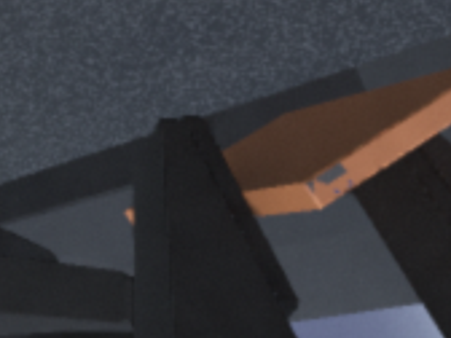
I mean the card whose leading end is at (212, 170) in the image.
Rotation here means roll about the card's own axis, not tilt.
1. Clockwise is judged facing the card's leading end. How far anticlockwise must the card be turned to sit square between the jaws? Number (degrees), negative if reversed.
26
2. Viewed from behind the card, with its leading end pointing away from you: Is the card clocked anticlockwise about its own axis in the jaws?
yes
